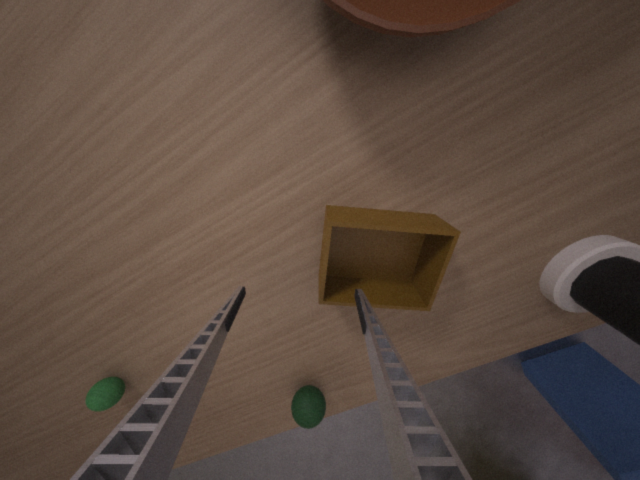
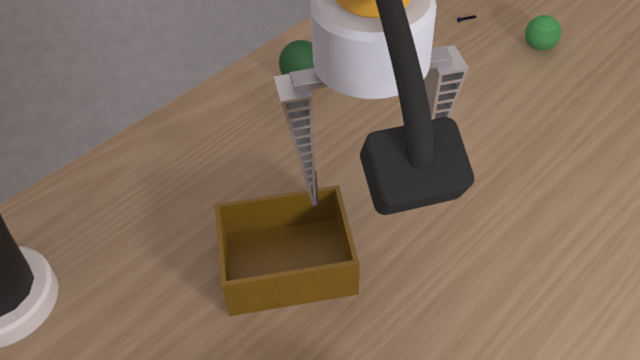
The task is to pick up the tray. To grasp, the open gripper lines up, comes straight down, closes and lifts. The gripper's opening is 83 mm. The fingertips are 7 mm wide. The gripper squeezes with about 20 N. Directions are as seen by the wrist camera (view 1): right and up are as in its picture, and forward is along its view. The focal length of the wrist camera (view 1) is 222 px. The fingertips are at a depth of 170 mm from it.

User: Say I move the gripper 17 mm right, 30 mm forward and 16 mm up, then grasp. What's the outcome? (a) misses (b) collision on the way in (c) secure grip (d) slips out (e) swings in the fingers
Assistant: c

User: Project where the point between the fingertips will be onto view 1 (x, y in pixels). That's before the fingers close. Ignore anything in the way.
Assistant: (322, 266)

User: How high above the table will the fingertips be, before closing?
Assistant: 39 mm

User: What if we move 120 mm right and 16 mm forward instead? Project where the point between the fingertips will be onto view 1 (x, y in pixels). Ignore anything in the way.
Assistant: (445, 286)

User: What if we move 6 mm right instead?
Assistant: (308, 290)

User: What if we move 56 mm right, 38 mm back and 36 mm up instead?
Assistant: (389, 246)

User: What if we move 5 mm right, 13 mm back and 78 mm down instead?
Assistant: (305, 406)
